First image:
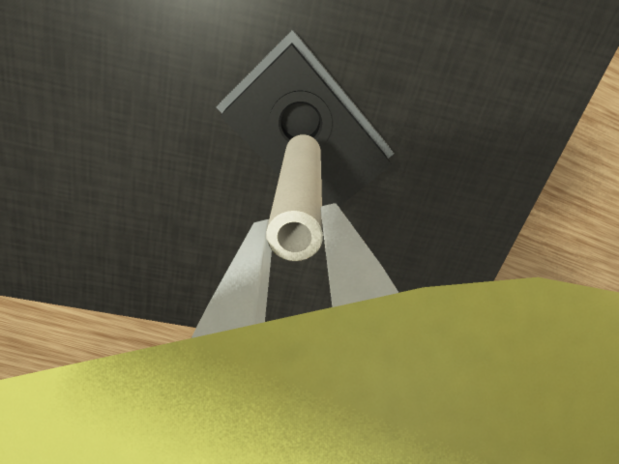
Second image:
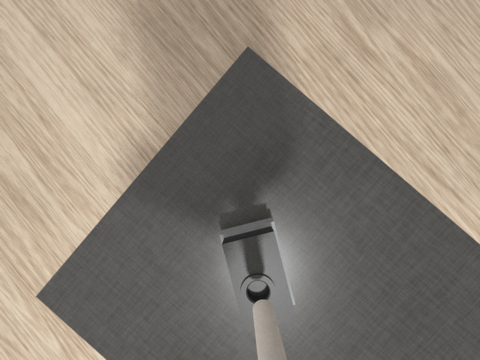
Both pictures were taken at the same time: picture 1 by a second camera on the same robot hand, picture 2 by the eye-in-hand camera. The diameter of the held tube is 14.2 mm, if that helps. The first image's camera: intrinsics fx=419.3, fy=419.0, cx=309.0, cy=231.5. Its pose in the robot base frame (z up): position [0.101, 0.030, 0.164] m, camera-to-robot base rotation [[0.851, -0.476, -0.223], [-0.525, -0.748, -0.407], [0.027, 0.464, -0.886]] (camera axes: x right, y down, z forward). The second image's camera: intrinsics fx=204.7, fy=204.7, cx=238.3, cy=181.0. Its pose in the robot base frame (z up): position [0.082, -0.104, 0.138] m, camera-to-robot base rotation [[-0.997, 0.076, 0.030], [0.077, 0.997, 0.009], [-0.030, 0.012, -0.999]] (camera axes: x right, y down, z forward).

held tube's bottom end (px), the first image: x=303, y=152
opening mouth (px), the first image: x=300, y=123
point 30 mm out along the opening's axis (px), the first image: x=301, y=141
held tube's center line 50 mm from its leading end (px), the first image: x=298, y=199
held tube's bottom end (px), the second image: x=263, y=309
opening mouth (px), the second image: x=258, y=292
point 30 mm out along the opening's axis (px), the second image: x=261, y=316
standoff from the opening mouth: 29.3 mm
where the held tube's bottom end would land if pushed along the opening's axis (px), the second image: x=259, y=286
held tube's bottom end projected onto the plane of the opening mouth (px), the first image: x=302, y=133
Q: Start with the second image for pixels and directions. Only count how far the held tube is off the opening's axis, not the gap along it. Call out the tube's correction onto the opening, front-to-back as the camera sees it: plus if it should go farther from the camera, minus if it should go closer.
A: +4.2 mm
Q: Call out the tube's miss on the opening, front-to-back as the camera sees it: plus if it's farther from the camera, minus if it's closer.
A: -4.2 mm
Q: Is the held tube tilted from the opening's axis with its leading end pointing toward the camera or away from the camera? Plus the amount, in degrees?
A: toward, 2°
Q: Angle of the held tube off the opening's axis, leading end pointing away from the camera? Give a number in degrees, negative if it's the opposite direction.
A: -2
